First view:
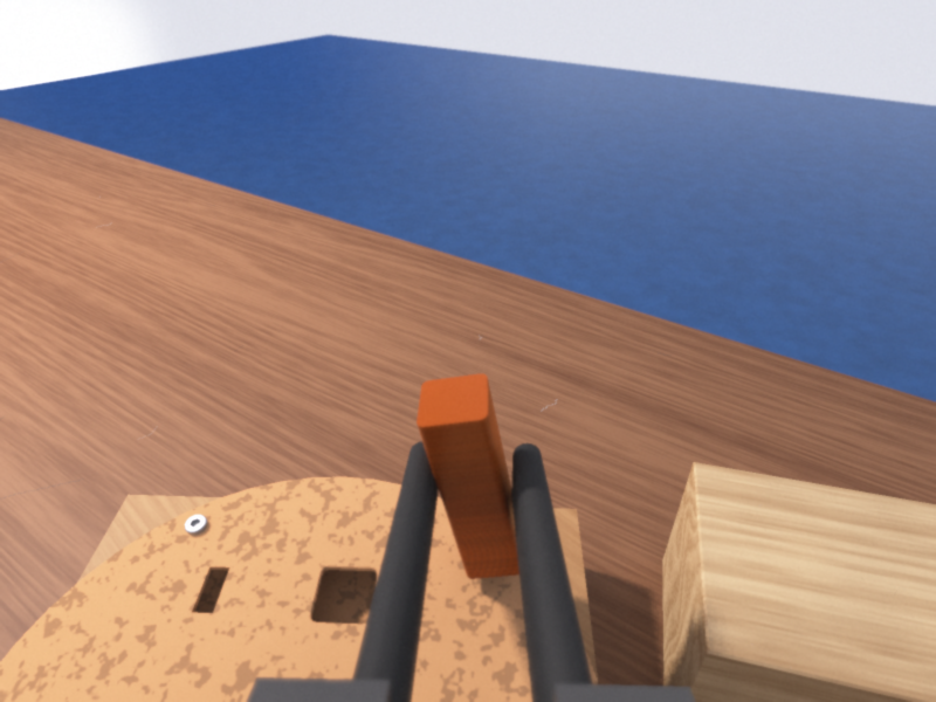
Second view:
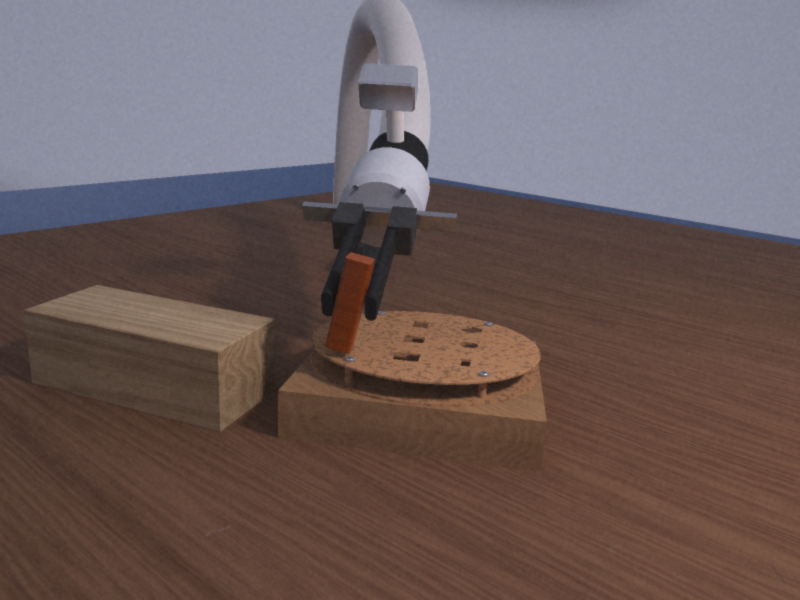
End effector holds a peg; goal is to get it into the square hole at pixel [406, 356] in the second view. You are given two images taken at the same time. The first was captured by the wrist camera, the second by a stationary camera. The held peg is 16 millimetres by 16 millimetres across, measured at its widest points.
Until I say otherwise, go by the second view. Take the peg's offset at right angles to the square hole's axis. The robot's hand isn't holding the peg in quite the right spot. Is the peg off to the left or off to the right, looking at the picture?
It's off to the left.
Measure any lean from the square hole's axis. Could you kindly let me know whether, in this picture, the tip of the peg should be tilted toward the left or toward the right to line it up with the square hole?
The tip should be tilted toward the right.
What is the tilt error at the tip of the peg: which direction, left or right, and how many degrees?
Left, 10.4°
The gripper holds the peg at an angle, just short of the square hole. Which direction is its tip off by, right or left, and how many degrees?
Left, 10.4 degrees
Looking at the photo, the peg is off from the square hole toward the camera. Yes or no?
Yes
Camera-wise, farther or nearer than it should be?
Nearer
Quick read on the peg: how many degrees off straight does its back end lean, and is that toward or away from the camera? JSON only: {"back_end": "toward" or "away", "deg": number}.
{"back_end": "toward", "deg": 4.3}
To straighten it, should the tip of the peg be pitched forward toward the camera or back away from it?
The tip should be pitched forward toward the camera.
